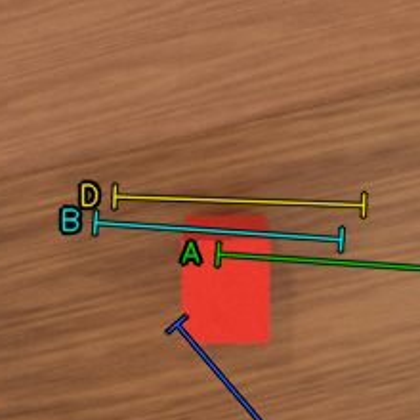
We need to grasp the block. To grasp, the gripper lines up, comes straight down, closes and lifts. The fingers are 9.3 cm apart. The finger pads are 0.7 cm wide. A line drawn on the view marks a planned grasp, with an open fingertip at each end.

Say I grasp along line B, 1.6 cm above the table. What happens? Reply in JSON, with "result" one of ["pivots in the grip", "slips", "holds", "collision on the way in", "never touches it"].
{"result": "holds"}
